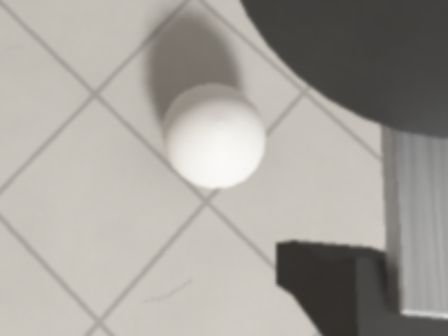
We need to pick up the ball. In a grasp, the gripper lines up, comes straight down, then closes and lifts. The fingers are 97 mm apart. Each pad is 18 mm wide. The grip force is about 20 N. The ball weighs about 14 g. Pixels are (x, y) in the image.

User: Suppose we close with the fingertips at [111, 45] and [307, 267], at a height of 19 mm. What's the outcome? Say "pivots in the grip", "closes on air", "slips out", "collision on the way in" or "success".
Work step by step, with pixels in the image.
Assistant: Way in: clear.
The fingers overlap it by 16 mm from their tips.
Width at the pads: 34 mm
Once gripped, the pads press on it about 10° from head-on.
Weight: about 14 g
Center of mass: [213, 135], 6 mm horizontally from the middle of where it's gripped
The pads can hold that.
Answer: success
